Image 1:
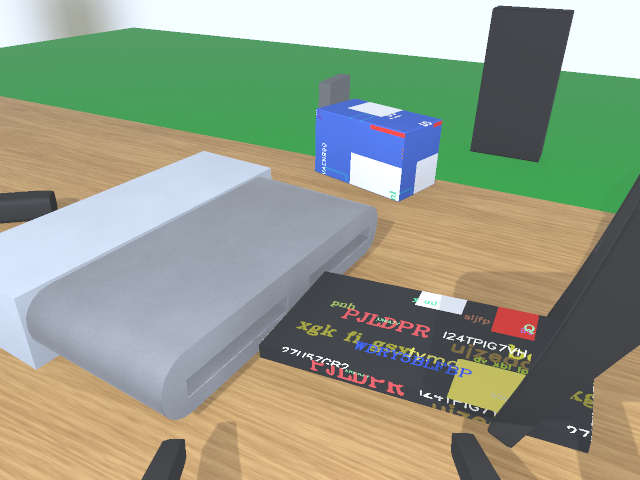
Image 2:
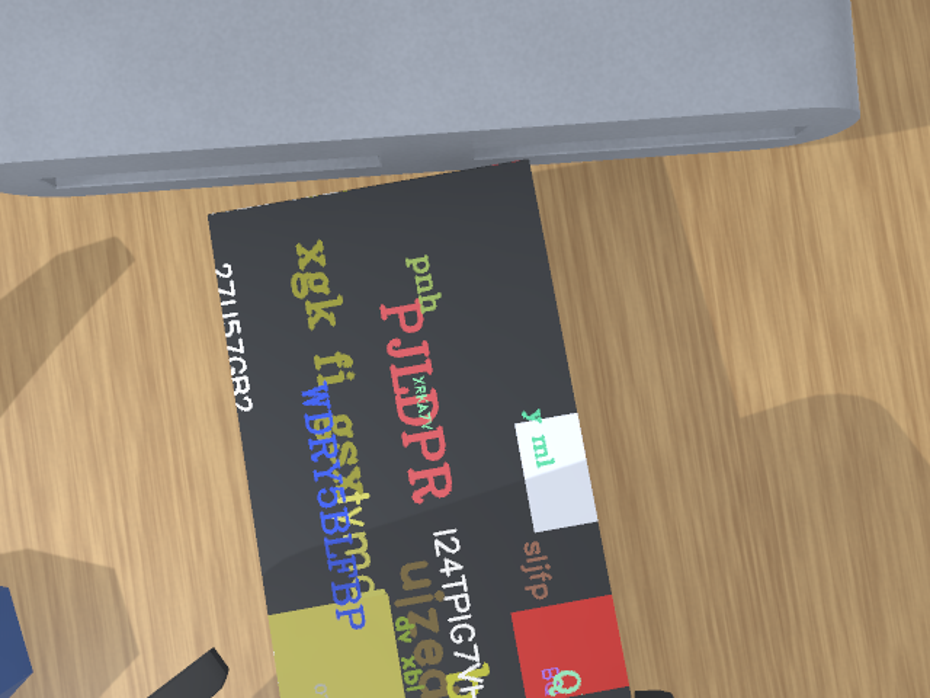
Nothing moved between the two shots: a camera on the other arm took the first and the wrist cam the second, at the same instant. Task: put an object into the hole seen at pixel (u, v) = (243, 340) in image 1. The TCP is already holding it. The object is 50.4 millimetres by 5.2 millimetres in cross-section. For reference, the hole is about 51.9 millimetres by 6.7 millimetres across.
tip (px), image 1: (295, 310)
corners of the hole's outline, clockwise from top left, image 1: (186, 380), (288, 294), (288, 309), (189, 397)
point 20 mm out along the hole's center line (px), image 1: (293, 363)
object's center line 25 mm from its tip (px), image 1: (359, 325)
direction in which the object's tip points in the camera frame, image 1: [-0.90, -0.16, 0.40]
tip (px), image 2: (370, 190)
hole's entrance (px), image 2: (213, 172)
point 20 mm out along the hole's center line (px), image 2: (221, 299)
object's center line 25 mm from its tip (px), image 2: (396, 346)
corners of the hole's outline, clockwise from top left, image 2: (37, 179), (377, 155), (380, 166), (56, 188)
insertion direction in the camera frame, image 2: [-0.07, -1.00, 0.04]
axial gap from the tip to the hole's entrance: 4.4 mm
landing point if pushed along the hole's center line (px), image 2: (368, 162)
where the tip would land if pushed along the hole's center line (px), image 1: (285, 306)
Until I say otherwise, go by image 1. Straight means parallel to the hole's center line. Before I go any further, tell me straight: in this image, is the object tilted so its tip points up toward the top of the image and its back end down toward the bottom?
No
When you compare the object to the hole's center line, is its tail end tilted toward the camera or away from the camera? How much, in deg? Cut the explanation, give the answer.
1° away
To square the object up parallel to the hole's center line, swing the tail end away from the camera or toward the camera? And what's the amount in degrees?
1° toward
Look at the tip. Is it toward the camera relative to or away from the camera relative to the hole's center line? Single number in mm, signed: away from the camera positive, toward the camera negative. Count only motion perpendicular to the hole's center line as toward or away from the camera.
17.7
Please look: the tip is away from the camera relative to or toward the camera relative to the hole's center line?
away
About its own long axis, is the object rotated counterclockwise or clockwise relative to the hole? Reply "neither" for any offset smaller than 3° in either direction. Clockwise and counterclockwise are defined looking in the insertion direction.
neither
